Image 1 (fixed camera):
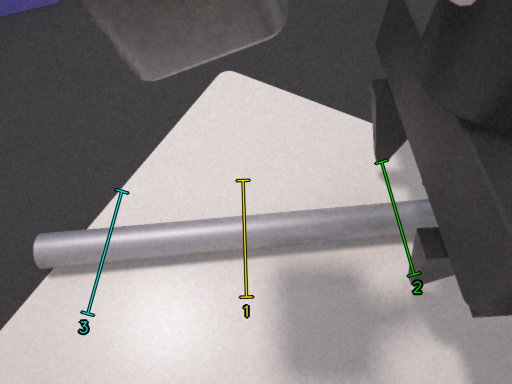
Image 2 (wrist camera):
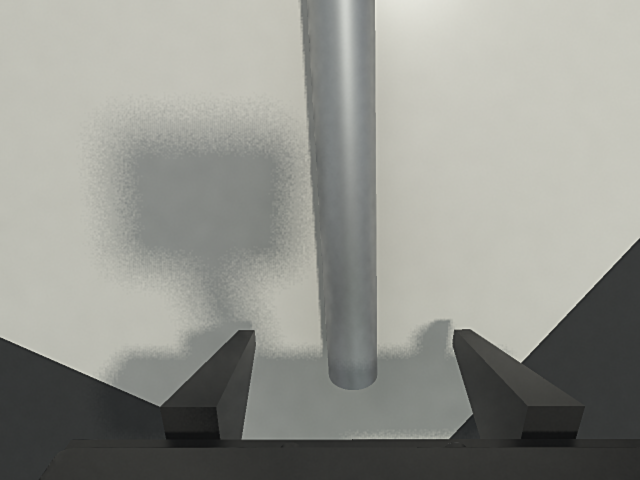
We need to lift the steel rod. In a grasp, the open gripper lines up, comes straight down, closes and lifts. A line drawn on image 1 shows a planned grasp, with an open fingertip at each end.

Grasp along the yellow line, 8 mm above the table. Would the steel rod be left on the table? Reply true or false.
false

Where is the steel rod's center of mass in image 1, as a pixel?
(241, 232)
